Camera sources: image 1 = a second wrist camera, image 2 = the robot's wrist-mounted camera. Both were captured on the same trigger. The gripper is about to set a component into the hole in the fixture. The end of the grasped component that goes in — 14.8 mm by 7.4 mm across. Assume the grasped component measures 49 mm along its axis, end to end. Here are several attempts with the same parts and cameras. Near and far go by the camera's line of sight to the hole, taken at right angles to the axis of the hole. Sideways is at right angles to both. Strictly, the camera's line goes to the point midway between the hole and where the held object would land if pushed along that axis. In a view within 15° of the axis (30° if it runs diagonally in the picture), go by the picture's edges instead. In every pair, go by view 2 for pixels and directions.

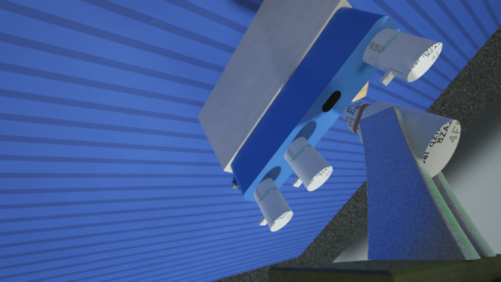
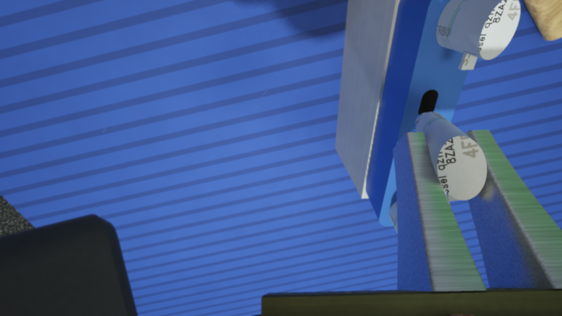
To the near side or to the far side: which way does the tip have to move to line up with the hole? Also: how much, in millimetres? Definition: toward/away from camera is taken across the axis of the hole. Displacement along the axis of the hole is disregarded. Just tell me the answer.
12.5 mm to the far side
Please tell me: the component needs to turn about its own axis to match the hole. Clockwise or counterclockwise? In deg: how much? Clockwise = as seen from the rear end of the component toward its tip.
19.0 degrees clockwise
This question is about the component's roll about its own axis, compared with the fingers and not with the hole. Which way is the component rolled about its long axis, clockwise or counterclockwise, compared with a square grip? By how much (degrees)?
17.7 degrees counterclockwise
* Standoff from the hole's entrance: 25.6 mm

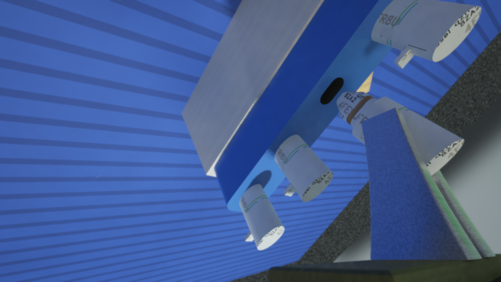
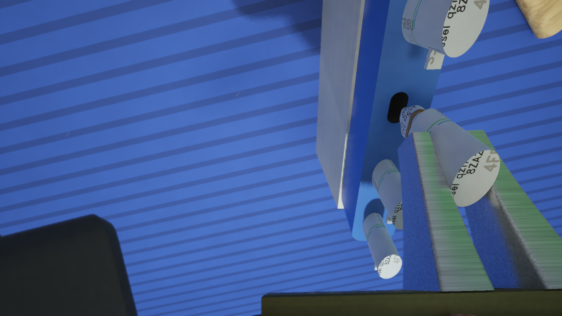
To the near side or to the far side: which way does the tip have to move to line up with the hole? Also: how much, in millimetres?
0.0 mm
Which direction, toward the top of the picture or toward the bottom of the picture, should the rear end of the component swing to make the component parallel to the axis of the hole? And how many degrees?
0.0 degrees
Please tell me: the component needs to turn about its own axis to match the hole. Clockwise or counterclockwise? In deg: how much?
0.0 degrees
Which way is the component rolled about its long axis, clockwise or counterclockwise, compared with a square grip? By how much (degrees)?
0.0 degrees
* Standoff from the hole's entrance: 7.6 mm

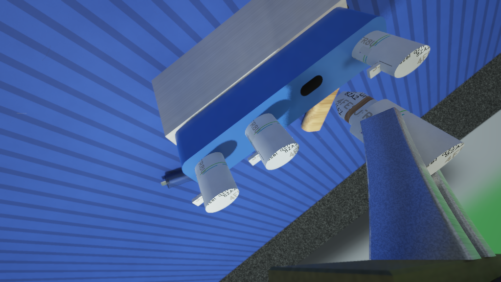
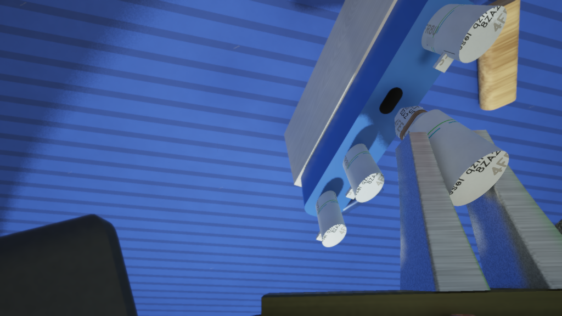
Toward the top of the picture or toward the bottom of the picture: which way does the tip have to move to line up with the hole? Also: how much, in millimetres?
3.5 mm down
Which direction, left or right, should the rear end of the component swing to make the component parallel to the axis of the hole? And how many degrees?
2.6 degrees left
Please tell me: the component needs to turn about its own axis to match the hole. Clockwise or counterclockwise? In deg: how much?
1.8 degrees clockwise
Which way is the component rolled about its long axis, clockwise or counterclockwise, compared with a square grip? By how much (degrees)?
22.1 degrees clockwise
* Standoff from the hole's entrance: 27.3 mm
